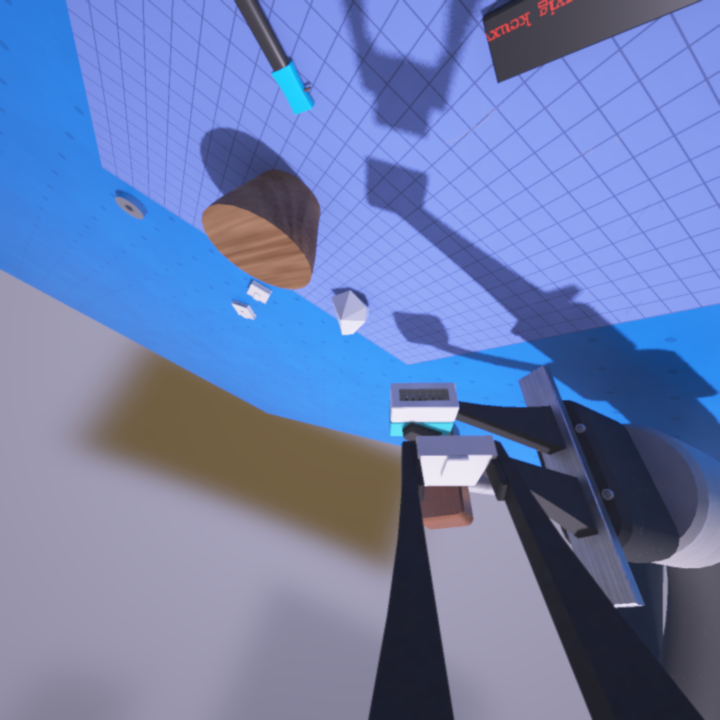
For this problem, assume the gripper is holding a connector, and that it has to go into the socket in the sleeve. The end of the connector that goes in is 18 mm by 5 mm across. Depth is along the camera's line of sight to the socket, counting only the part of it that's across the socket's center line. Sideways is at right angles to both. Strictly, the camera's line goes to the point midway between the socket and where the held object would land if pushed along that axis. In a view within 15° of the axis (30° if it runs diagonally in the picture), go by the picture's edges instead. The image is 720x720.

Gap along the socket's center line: 0.0039 m
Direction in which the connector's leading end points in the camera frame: [0.03, 0.62, 0.78]
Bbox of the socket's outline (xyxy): [398, 388, 450, 400]
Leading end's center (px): [443, 477]
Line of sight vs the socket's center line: 33.8°

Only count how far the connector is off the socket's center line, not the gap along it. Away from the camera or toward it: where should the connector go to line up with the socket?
Away from it

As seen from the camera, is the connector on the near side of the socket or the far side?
near

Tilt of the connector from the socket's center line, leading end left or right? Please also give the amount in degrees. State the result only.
0.0°

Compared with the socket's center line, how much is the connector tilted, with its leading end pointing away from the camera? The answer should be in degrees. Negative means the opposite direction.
0.0
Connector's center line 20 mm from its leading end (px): [454, 449]
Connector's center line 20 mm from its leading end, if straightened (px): [454, 449]
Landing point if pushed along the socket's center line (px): [441, 482]
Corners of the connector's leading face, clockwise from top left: [412, 470], [471, 469], [474, 485], [414, 486]
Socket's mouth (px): [424, 394]
